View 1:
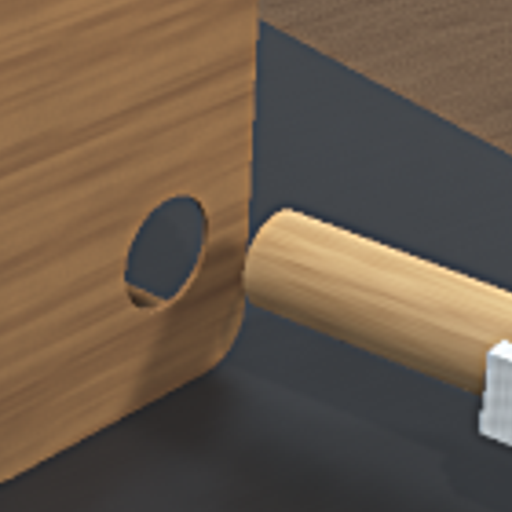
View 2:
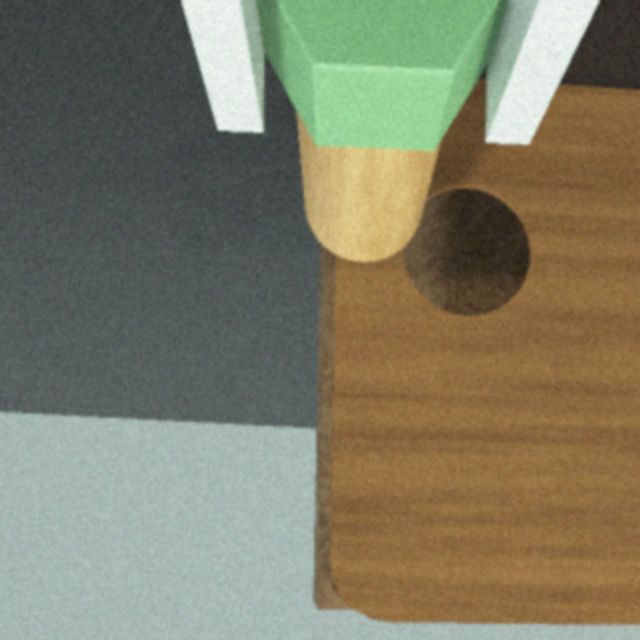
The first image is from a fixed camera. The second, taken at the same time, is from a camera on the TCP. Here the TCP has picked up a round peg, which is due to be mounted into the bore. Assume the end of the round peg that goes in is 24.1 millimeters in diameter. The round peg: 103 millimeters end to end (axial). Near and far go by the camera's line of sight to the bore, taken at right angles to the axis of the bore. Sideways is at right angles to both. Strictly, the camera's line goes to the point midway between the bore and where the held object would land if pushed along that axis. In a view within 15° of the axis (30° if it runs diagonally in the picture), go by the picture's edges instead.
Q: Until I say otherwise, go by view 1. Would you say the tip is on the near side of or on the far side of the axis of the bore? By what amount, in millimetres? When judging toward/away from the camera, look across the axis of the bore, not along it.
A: Far side, 22.8 mm
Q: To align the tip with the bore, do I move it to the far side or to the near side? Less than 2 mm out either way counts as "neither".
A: Near side
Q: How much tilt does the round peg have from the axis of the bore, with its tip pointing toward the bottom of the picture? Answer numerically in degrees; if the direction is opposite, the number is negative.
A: 2
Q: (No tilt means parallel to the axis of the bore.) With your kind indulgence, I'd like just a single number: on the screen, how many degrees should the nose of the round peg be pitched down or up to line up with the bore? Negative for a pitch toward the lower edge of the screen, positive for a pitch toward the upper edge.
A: +2°
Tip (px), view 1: (274, 258)
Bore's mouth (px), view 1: (167, 253)
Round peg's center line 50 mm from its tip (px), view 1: (449, 326)
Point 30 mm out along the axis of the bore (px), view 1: (266, 297)
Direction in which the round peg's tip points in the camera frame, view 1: [-0.83, -0.27, 0.48]
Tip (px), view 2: (363, 203)
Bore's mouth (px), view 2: (467, 250)
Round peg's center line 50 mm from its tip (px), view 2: (371, 114)
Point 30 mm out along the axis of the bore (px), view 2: (493, 212)
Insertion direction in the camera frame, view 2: [-0.12, 0.00, 0.99]
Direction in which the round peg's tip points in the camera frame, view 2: [-0.07, 0.00, 1.00]
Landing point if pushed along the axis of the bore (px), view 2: (359, 219)
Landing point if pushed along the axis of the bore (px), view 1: (234, 241)
